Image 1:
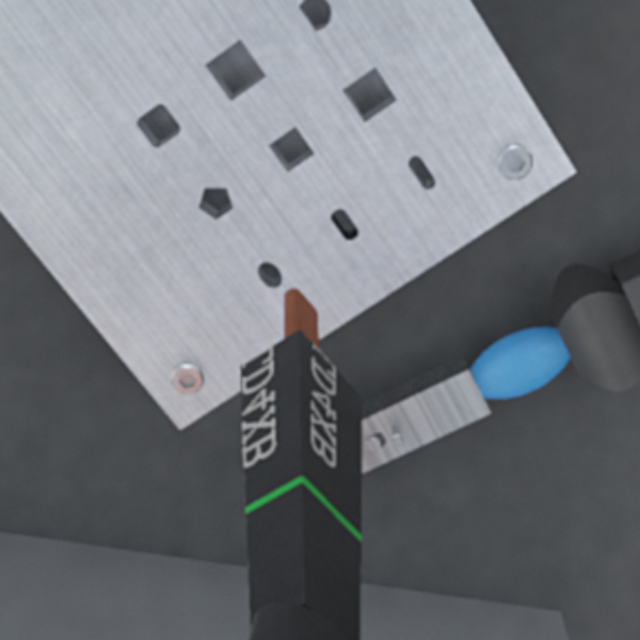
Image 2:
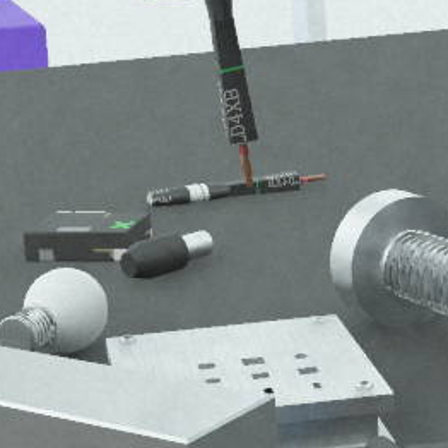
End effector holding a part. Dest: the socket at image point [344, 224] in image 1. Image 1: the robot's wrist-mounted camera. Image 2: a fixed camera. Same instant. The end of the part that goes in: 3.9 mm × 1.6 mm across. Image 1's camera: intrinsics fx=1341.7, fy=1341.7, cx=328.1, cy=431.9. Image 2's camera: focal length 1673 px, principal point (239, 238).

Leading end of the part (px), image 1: (300, 303)
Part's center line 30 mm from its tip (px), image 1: (304, 533)
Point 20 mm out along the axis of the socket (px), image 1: (348, 276)
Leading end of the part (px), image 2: (249, 182)
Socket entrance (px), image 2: (268, 391)
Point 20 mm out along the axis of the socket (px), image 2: (263, 307)
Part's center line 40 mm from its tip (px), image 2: (221, 17)
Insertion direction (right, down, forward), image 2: [0.06, 0.97, 0.24]
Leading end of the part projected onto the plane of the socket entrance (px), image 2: (261, 380)
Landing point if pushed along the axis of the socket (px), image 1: (303, 172)
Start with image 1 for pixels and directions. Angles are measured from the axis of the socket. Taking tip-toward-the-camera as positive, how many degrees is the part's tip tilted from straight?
14 degrees
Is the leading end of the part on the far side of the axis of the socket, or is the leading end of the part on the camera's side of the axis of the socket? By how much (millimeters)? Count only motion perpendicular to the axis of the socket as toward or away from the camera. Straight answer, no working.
Camera's side, 6.8 mm
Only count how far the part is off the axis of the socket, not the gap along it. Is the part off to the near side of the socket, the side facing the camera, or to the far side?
near
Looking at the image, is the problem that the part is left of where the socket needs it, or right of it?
It's left of it.
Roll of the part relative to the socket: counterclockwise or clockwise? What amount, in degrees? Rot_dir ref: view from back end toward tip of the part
Counterclockwise, 1°
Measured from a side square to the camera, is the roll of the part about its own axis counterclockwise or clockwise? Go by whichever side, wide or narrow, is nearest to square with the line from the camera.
Counterclockwise
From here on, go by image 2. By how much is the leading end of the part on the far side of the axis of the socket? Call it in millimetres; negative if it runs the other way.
8.2
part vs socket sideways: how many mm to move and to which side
1.5 mm, right
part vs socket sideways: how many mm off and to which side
1.5 mm, left
